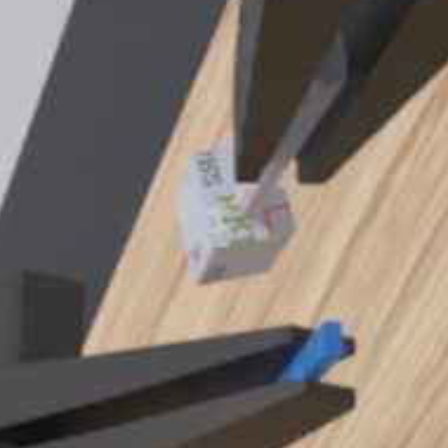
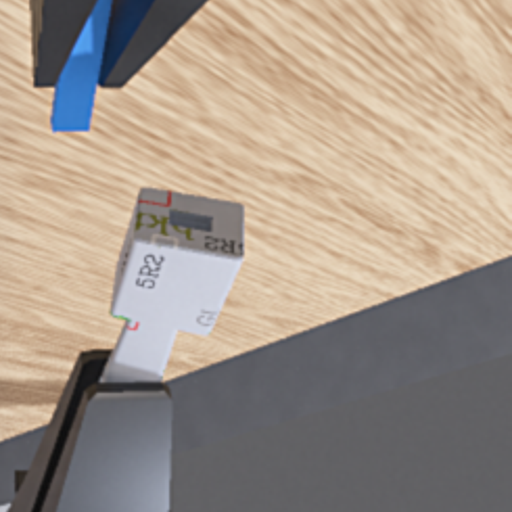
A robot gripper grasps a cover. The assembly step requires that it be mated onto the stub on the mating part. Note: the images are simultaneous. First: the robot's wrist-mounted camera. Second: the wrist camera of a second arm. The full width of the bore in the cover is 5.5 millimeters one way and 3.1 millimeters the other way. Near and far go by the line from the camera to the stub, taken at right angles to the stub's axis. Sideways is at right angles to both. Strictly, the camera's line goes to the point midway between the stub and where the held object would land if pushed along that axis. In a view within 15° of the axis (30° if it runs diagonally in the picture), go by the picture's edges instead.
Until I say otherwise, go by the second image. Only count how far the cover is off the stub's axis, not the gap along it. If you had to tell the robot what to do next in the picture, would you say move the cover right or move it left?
I'd say move it left.
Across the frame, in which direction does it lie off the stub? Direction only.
right
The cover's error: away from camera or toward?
Toward the camera.
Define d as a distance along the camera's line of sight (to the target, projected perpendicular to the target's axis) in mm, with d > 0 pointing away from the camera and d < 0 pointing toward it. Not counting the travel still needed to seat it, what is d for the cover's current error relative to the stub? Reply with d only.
-12.1
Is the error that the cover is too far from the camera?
No
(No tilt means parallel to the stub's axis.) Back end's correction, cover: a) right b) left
a
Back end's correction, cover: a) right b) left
a
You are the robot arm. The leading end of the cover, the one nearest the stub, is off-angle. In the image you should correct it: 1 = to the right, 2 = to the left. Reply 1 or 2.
2
